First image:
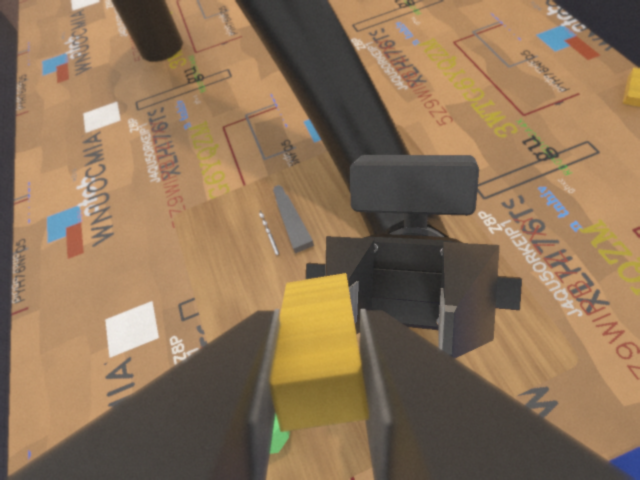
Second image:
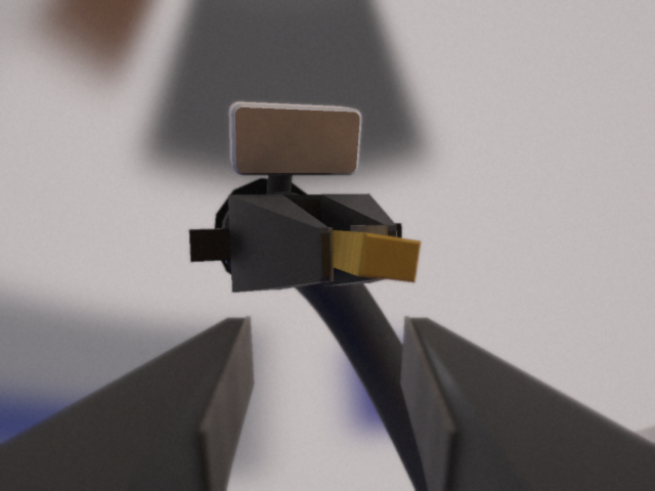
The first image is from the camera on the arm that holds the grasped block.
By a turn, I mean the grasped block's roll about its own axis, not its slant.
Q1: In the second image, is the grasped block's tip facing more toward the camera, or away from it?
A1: toward

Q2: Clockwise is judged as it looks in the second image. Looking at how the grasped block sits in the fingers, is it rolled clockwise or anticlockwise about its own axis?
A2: clockwise

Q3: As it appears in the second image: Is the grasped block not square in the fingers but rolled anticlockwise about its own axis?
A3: no

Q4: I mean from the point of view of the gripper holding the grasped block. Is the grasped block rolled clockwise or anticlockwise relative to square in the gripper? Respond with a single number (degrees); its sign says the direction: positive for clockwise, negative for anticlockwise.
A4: -9.9
